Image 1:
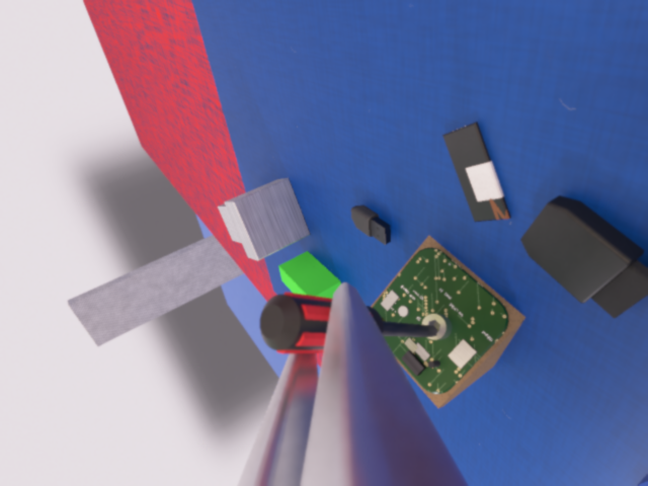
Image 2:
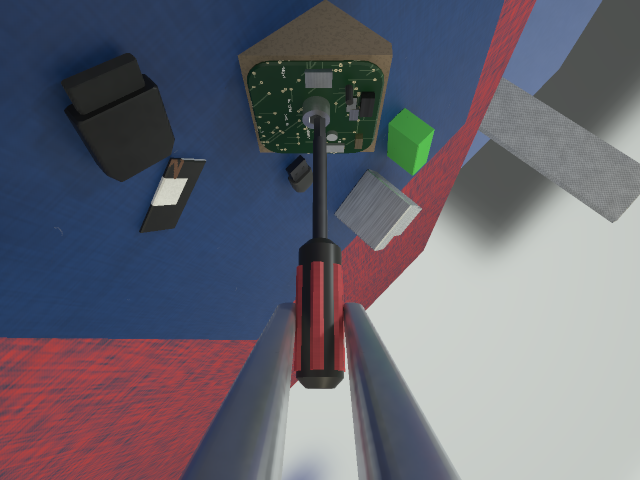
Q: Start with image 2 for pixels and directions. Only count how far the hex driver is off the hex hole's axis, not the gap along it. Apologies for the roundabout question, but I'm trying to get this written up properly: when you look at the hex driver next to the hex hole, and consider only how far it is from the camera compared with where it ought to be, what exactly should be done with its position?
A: Move it farther from the camera
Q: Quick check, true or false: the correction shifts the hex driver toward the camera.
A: False
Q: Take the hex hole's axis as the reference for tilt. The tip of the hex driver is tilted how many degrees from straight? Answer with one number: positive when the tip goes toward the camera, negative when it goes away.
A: +2°
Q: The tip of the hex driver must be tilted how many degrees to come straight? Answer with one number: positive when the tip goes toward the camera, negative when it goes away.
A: -2°
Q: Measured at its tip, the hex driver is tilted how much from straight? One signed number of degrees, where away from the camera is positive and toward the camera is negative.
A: -2°
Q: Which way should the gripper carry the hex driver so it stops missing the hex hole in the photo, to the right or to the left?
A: It should carry it to the left.
